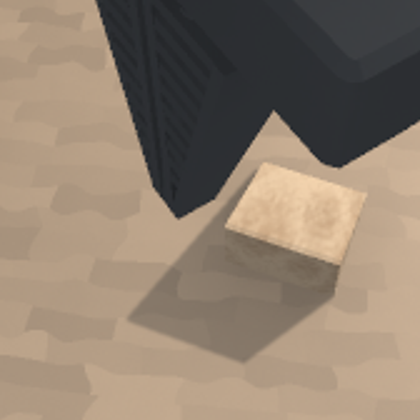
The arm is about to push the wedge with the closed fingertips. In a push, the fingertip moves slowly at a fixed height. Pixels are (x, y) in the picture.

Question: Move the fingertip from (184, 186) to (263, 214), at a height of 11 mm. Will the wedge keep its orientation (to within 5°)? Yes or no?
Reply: Yes

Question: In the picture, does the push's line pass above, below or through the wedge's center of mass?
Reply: Through it

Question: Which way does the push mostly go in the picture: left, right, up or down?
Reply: right
